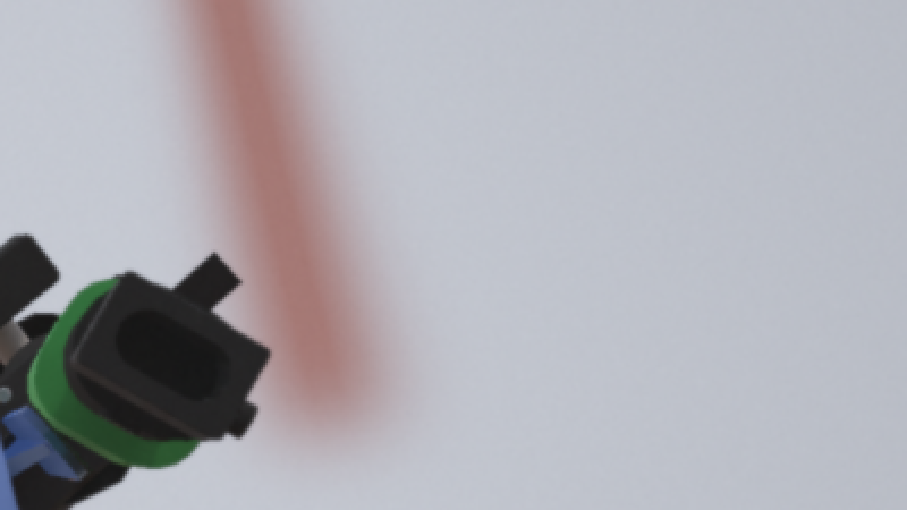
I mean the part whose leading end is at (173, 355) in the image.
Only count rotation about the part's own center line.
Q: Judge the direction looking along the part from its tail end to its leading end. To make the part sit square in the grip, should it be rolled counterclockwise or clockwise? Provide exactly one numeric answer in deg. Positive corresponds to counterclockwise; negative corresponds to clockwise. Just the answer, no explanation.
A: +18.3
